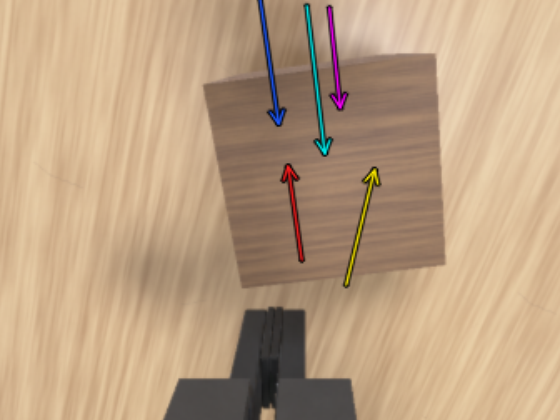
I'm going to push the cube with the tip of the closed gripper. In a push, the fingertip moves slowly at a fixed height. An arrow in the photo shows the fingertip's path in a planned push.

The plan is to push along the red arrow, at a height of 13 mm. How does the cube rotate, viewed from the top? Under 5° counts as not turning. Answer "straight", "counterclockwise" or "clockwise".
clockwise
